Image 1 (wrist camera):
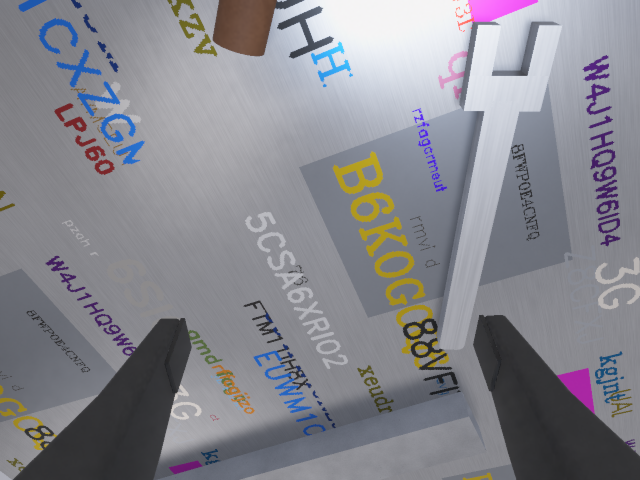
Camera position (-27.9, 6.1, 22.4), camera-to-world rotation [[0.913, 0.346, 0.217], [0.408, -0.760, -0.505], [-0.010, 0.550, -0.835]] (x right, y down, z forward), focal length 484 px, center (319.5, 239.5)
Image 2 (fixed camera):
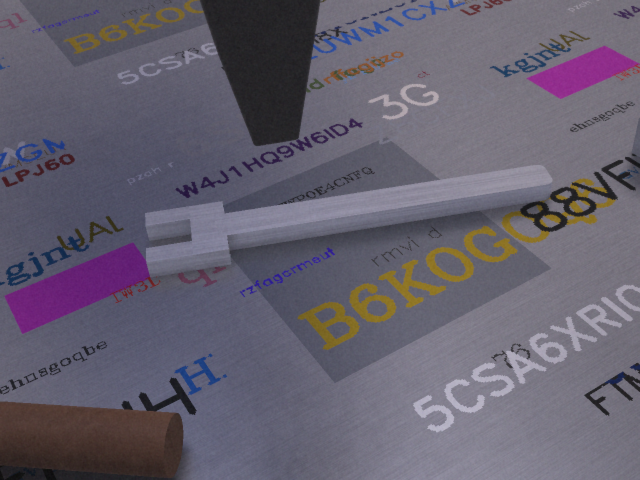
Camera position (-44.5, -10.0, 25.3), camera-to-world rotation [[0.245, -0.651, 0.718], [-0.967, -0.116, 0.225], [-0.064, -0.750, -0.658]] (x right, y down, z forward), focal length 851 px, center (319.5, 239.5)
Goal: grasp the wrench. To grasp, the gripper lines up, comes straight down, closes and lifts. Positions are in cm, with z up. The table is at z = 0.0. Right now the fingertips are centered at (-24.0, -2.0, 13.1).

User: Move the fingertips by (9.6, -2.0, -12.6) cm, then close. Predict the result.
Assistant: It's held firmly, and lifts cleanly.

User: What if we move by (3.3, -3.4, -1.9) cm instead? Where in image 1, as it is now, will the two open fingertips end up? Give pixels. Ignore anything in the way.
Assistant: (267, 386) and (486, 385)

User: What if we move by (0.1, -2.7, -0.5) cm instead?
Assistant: (172, 381) and (423, 379)

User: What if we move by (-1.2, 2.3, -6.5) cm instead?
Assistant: (217, 143) and (435, 140)
